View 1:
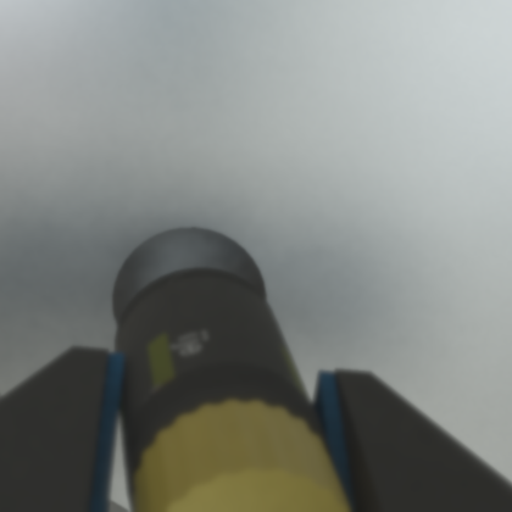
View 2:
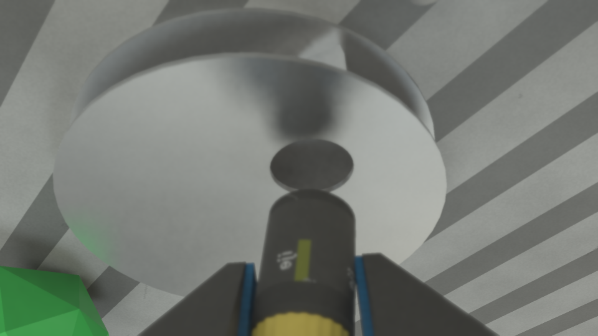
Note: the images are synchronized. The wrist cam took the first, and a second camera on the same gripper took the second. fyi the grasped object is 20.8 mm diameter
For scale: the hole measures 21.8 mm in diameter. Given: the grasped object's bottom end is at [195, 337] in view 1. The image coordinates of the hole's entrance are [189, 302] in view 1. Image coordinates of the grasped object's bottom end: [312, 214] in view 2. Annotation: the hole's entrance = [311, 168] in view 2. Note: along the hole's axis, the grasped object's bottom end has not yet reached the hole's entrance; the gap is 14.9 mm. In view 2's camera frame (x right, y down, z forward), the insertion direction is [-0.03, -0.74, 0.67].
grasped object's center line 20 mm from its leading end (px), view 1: [214, 415]
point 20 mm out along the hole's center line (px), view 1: [192, 348]
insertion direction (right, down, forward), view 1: [-0.03, -0.18, 0.98]
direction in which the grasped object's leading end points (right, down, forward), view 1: [-0.12, -0.30, 0.95]
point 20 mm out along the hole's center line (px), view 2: [315, 231]
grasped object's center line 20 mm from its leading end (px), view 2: [306, 281]
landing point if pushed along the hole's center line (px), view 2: [309, 168]
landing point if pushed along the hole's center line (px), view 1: [192, 304]
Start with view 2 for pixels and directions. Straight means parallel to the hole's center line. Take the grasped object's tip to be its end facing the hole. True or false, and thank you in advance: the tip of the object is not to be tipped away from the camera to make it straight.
True
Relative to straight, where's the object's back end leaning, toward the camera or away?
It's leaning toward the camera.
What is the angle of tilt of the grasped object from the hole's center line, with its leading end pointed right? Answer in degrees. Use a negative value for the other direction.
+6
